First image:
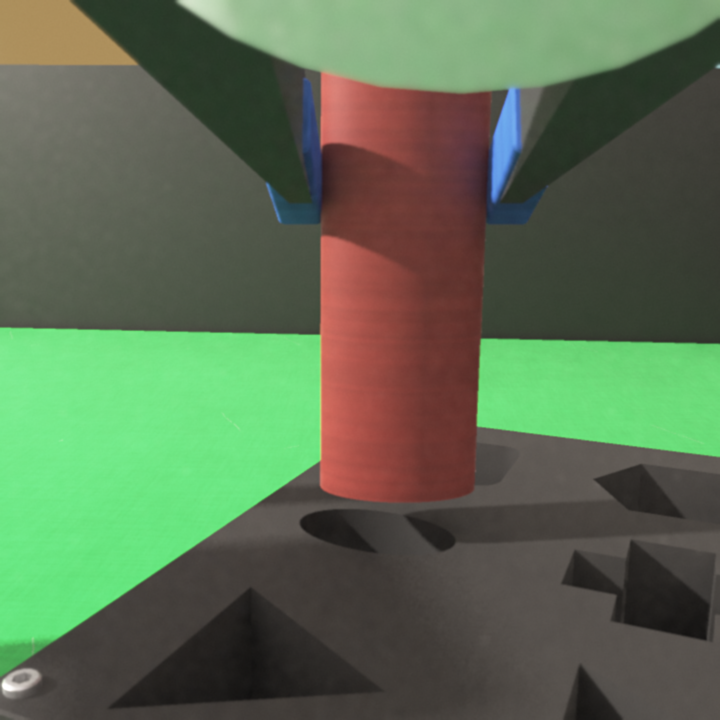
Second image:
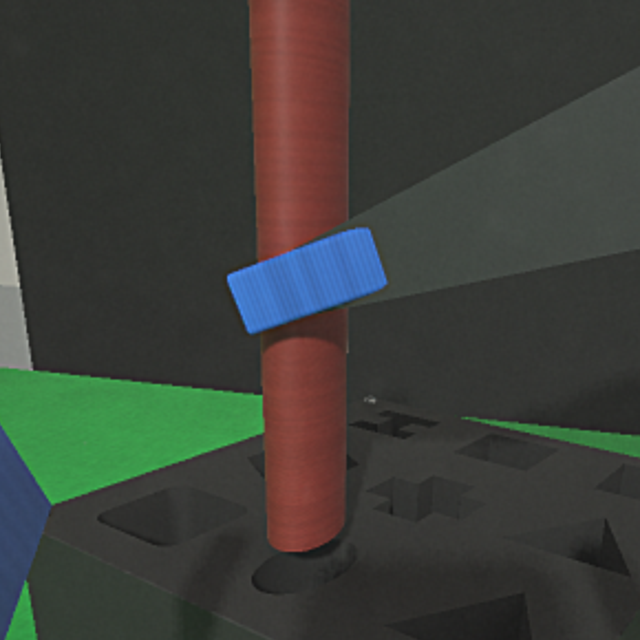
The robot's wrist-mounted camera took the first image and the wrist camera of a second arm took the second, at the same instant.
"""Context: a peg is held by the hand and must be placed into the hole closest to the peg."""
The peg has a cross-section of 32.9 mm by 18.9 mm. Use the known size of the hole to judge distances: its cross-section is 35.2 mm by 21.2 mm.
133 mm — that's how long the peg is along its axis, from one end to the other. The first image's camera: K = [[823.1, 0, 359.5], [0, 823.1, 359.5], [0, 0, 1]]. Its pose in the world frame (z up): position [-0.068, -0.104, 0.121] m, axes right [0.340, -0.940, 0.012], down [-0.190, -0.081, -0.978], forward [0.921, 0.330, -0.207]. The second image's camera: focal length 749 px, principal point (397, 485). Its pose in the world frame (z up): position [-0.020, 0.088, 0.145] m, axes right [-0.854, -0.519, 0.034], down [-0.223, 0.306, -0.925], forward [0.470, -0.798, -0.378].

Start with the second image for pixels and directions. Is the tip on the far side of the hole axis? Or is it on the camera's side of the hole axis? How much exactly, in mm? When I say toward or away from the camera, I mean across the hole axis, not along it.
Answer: 4.6 mm to the far side
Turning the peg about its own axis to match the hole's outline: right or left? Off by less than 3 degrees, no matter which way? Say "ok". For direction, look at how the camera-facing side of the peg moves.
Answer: left
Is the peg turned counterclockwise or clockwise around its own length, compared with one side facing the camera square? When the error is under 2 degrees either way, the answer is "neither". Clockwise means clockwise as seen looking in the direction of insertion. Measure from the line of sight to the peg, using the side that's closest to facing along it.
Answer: clockwise
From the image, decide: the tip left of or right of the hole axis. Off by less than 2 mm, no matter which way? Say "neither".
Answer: neither
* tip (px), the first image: (397, 485)
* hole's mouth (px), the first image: (375, 530)
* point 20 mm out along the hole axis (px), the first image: (377, 441)
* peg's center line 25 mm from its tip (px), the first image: (399, 371)
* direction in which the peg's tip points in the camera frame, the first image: [-0.01, 0.98, 0.21]
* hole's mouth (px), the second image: (306, 564)
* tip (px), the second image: (307, 524)
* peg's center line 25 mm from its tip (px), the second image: (306, 435)
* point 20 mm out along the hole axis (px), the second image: (305, 495)
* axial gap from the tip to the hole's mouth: 9.7 mm
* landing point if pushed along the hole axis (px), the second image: (307, 556)
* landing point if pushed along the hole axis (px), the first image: (396, 528)
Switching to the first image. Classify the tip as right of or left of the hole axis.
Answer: right
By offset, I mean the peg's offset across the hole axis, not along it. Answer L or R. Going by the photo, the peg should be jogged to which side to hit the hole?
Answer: L
